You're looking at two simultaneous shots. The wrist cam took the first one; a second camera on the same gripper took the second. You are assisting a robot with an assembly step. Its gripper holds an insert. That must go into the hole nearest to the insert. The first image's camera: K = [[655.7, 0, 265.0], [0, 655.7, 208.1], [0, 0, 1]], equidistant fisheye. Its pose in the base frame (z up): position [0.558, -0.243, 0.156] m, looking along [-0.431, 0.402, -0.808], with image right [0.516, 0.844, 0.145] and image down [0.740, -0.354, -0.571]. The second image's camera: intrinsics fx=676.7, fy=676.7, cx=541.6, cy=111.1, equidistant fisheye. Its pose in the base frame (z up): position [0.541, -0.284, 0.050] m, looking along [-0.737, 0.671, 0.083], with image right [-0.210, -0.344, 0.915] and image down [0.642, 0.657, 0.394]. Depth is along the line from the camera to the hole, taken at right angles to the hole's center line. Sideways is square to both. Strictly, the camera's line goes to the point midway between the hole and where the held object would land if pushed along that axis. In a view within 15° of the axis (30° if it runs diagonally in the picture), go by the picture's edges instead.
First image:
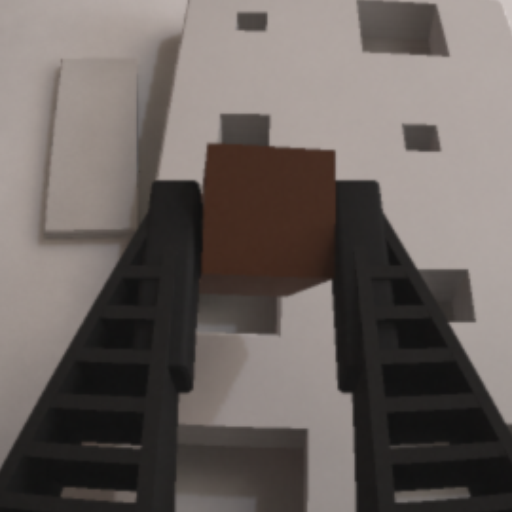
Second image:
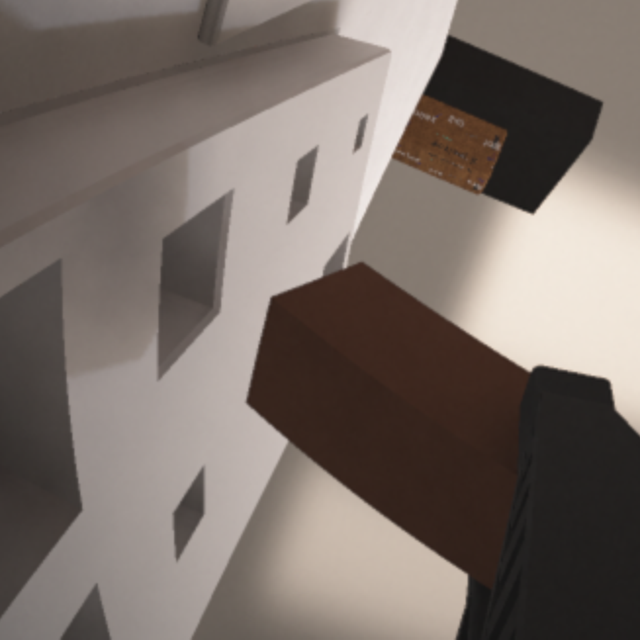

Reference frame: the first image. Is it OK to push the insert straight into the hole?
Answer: No. Swing the insert's back end 5° left and 25° away from the camera, pivoting on its tip. Shift the insert 2.8 mm left and 0.6 mm toward the camera. Then guide it straight in.
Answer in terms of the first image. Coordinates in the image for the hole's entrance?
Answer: (233, 292)
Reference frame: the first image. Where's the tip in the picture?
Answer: (243, 250)
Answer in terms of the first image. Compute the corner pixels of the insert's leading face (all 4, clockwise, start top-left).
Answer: (200, 204), (288, 208), (287, 296), (196, 293)
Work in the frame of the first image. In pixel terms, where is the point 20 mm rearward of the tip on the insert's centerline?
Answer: (252, 236)
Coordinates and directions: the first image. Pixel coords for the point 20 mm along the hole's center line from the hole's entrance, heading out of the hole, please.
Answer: (229, 246)
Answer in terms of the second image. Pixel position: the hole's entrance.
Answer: (195, 281)
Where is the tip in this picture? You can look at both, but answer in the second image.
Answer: (304, 331)
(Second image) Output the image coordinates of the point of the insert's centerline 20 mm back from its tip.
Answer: (415, 415)
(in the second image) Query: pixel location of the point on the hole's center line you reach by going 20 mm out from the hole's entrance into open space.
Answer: (324, 324)
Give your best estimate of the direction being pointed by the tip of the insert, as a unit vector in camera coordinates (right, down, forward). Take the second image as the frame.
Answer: [-0.84, -0.43, 0.33]
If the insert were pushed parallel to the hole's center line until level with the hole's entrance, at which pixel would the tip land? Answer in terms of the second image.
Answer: (196, 294)
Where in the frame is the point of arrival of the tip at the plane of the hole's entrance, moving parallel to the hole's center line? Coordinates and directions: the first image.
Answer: (245, 288)
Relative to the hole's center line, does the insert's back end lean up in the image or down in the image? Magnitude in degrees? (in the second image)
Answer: down, 19°
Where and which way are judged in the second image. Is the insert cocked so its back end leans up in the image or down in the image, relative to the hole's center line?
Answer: down
